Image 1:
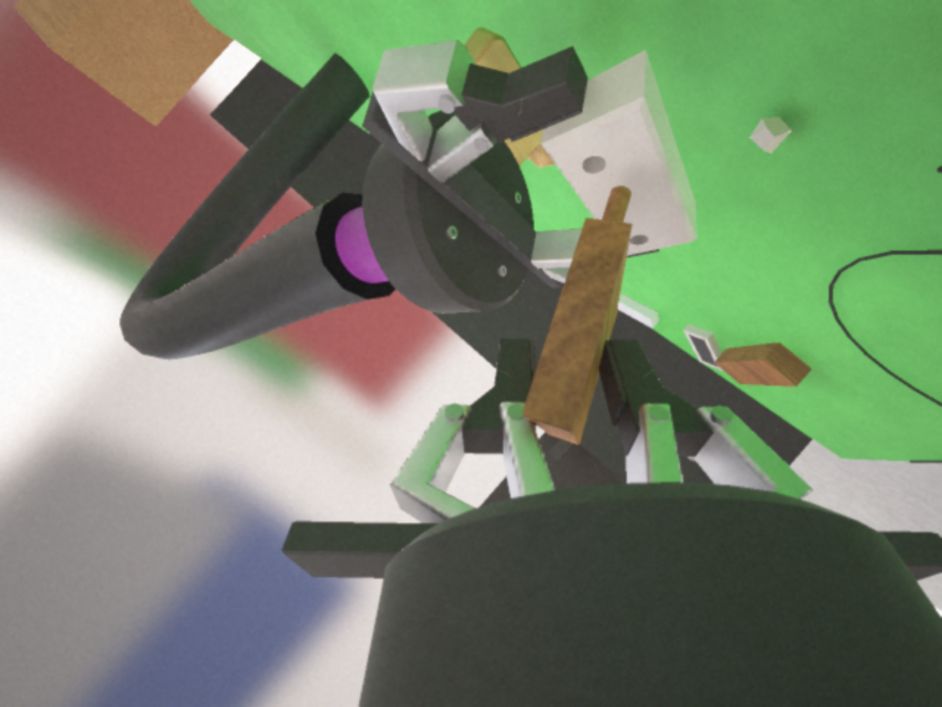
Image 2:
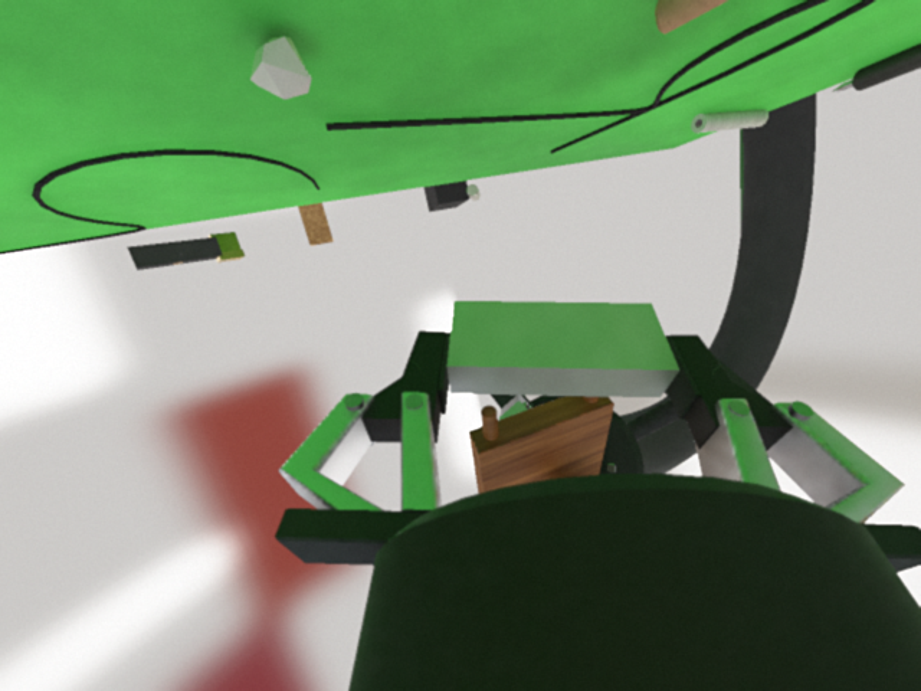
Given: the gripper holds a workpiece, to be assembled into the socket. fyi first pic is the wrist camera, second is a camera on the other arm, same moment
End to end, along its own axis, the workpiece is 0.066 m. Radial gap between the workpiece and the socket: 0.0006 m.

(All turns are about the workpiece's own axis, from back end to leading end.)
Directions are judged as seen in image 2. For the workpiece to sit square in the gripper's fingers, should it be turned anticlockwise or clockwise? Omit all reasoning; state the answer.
anticlockwise

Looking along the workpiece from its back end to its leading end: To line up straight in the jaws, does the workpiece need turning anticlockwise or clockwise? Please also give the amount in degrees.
clockwise, 14 degrees

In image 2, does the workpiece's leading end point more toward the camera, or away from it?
toward
